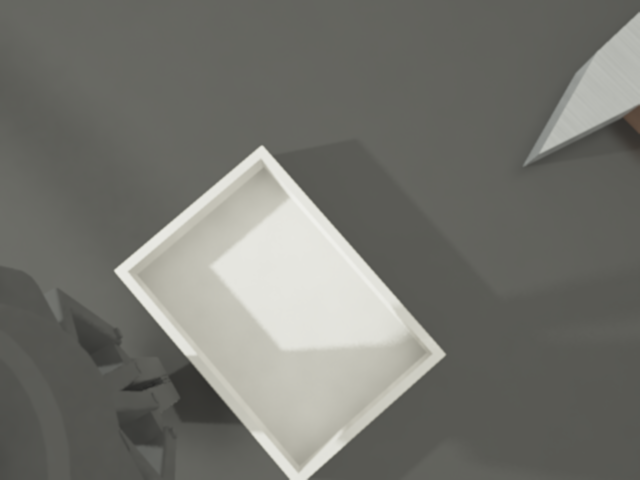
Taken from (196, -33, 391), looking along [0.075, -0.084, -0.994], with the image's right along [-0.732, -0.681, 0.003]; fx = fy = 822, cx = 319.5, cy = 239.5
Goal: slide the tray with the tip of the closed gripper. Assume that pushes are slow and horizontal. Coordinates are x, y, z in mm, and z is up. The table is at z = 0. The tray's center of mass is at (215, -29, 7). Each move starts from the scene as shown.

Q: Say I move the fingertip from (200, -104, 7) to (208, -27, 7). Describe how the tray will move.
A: It slides, and turns clockwise by about 10° (seen from above).

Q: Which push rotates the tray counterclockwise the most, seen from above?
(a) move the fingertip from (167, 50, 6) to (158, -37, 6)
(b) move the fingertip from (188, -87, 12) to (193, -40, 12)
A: (a)

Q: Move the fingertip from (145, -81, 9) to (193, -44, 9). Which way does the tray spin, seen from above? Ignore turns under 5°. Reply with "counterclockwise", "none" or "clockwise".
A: clockwise

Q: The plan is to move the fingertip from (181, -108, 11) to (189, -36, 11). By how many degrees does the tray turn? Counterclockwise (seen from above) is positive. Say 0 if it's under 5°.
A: -24

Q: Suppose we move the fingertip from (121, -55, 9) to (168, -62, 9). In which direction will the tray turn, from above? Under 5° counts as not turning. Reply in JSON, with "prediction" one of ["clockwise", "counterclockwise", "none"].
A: {"prediction": "counterclockwise"}

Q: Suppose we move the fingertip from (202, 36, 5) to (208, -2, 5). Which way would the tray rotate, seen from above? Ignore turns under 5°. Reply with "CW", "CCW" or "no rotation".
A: no rotation

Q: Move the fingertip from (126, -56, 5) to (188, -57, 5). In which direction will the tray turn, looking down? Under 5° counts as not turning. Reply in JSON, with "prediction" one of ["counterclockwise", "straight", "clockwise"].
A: {"prediction": "counterclockwise"}

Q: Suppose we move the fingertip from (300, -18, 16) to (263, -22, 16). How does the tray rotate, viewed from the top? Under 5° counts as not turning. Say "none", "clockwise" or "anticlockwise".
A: none
